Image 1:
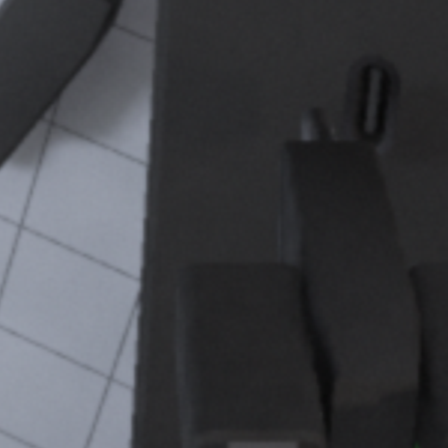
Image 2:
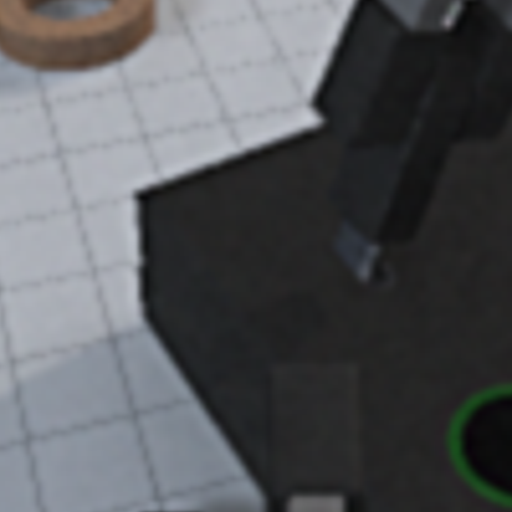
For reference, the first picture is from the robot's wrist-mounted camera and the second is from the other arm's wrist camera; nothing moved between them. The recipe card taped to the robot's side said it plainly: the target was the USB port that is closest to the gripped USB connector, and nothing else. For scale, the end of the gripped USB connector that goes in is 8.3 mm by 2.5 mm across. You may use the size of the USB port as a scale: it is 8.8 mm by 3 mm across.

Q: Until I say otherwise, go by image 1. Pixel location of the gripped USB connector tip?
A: [314, 144]
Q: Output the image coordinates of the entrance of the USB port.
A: [371, 106]
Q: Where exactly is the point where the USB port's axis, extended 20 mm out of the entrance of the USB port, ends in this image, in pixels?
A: [318, 233]
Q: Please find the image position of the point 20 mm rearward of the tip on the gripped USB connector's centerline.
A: [344, 288]
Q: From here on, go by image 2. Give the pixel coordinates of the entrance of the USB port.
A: [367, 264]
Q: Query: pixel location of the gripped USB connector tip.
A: [353, 263]
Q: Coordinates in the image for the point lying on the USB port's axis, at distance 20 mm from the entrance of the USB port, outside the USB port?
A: [370, 154]
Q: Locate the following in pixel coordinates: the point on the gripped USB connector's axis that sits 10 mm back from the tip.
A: [376, 202]
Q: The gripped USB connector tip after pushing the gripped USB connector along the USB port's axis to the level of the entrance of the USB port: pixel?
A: [352, 285]
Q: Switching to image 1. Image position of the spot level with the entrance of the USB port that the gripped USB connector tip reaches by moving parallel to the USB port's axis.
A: [325, 119]
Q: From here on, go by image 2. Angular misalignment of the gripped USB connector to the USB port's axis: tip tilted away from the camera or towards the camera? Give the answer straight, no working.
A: Towards
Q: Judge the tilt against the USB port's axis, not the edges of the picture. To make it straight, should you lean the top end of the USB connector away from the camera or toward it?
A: toward
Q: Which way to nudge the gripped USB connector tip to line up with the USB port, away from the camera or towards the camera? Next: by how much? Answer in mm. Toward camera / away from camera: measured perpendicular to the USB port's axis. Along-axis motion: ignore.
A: 4.3 mm away
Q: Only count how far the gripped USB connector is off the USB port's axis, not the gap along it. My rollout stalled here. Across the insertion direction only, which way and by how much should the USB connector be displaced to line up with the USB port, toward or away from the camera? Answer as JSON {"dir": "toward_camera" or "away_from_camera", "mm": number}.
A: {"dir": "away_from_camera", "mm": 4.3}
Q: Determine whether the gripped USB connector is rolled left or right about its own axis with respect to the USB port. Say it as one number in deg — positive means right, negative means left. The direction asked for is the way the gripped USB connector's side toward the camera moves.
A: 1.9
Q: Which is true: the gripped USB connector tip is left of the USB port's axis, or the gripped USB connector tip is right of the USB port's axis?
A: Left
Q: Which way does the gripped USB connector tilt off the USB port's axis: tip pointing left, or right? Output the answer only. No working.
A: Left
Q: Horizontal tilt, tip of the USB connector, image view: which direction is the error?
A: Left
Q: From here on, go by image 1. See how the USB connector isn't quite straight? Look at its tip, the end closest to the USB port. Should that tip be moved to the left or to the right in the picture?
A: Right
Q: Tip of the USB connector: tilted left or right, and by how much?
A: Left by 19.9°
